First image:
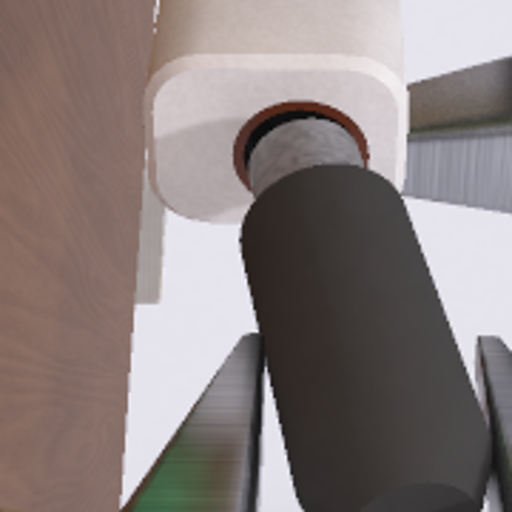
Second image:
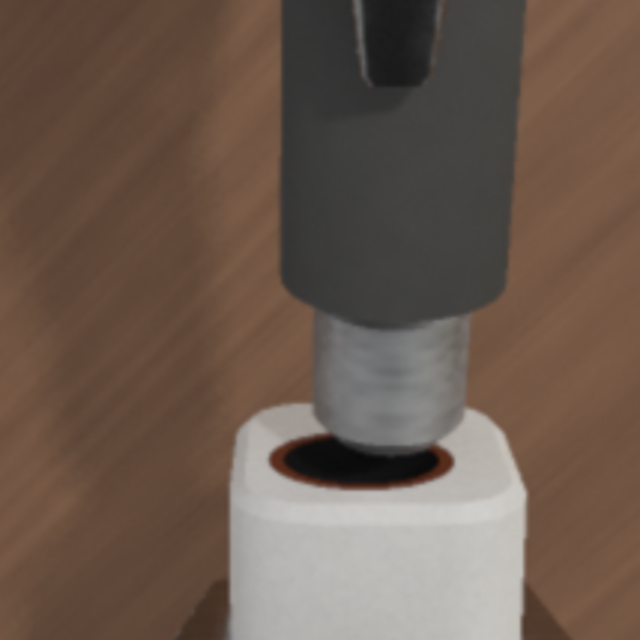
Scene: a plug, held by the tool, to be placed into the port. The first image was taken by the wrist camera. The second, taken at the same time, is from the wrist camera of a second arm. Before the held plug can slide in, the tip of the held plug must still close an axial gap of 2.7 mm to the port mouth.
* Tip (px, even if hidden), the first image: (301, 155)
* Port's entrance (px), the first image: (300, 156)
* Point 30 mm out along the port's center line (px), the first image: (297, 336)
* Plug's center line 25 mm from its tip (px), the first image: (344, 300)
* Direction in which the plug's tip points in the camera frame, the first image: [-0.17, -0.56, 0.81]
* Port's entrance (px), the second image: (361, 459)
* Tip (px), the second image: (387, 429)
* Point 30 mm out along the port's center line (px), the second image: (364, 101)
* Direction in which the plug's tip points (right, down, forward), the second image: [-0.01, 0.89, 0.45]
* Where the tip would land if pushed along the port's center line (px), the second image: (387, 459)
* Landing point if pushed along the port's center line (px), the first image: (301, 141)
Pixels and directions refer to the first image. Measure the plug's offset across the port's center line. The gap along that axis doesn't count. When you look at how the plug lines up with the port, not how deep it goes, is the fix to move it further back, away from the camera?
Yes
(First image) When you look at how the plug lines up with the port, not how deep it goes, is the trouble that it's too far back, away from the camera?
No
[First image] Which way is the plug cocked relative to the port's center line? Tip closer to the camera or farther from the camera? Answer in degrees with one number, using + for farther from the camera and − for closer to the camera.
1
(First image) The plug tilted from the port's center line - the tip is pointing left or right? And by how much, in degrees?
11° left
